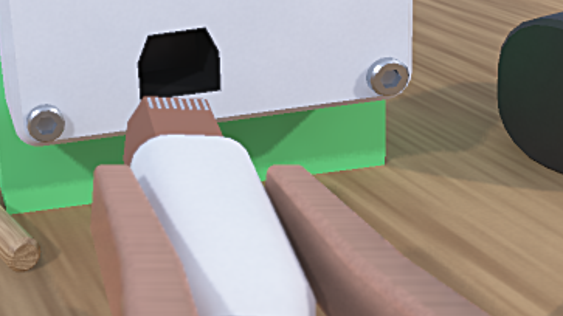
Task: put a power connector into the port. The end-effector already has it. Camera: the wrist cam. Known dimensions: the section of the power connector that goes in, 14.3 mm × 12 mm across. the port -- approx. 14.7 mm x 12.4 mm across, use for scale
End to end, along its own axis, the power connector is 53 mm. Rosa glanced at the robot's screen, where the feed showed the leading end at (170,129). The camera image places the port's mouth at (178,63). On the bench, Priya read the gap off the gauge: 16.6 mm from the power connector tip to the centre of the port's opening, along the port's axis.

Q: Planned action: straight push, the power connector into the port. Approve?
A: Not yet. Swing the power connector's rear end 5 degrees to the right and 8 degrees toward the top of the picture, pivoting on its leading end. Twist it 8 degrees anticlockwise, as seen from its rear end. Shift the power connector 5.5 mm to the right and 5.8 mm toward the top of the picture. Then slide it straight in.
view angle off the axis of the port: 24 degrees
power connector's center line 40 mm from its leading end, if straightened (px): (258,250)
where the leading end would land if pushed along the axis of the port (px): (145,94)
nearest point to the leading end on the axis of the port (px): (207,95)
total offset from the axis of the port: 8.0 mm
